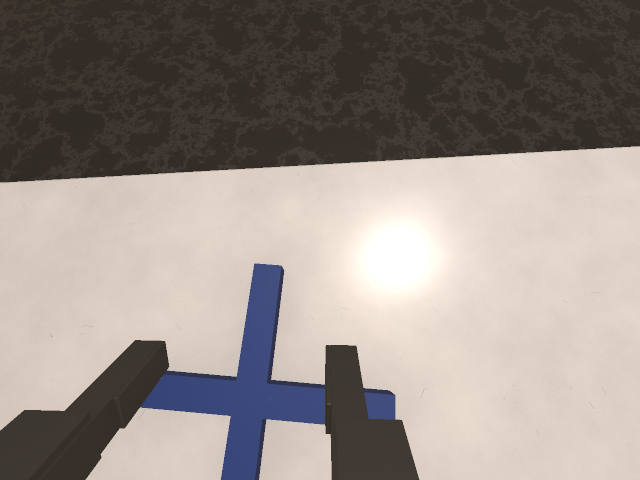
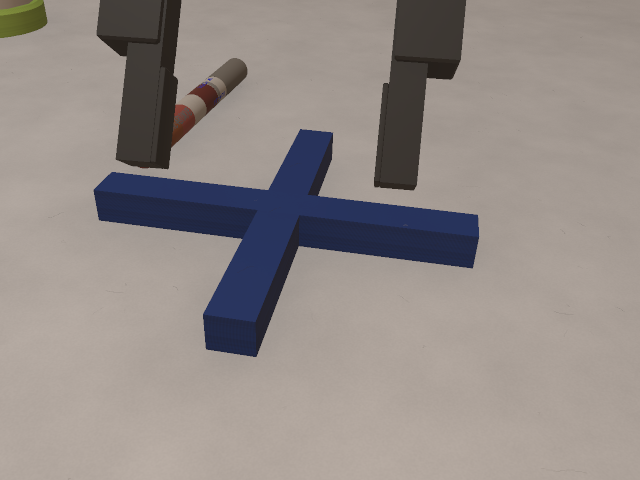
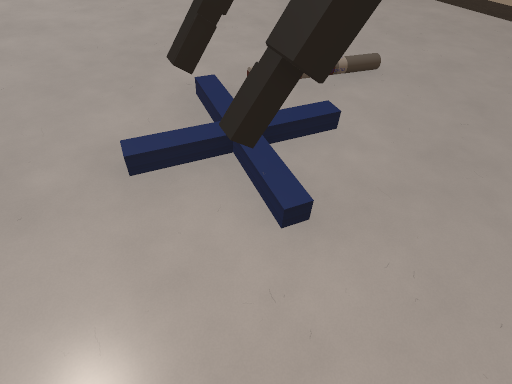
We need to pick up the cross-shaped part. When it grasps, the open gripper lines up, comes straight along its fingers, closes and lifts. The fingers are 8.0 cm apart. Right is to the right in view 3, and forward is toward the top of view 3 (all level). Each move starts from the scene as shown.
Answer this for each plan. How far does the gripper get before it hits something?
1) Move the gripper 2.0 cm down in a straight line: All the way
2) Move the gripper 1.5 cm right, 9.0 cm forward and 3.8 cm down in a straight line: About 5.5 cm
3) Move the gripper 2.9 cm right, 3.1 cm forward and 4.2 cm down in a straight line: About 2.9 cm
